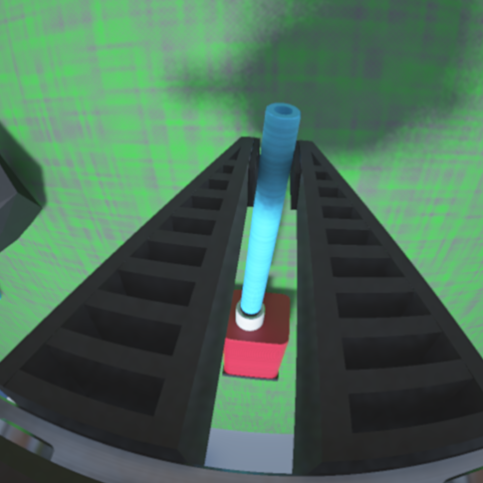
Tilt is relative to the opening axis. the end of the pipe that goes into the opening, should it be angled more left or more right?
right
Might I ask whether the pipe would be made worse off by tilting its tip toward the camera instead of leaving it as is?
No
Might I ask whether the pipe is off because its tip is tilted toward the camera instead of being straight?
No
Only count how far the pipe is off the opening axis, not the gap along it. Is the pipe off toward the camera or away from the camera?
toward the camera
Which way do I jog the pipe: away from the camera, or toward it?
away
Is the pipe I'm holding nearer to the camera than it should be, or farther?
It's nearer than it should be.
